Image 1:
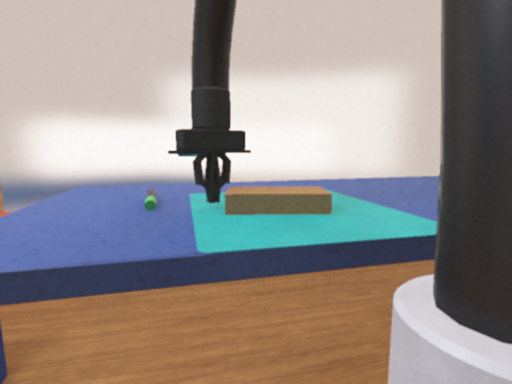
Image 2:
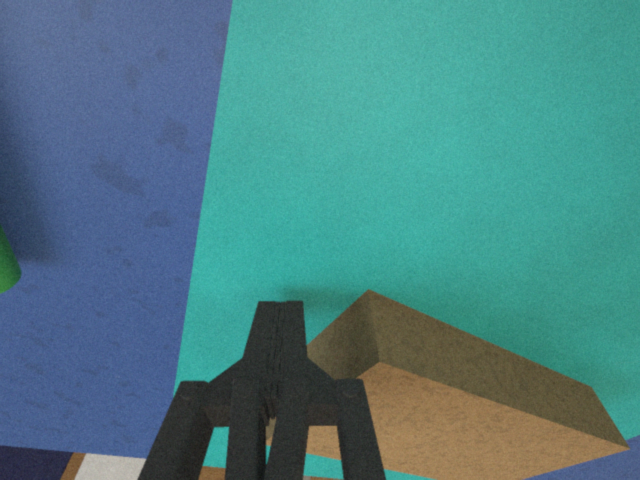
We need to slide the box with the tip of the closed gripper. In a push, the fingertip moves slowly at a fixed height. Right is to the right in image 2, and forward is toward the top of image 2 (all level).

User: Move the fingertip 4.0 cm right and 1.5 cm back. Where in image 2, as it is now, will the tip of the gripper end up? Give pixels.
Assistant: [388, 336]

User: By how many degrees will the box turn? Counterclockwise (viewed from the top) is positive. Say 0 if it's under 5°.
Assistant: -14

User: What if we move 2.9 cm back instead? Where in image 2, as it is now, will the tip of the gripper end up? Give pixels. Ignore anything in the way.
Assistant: [287, 356]

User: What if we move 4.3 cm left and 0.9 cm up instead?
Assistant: [153, 336]
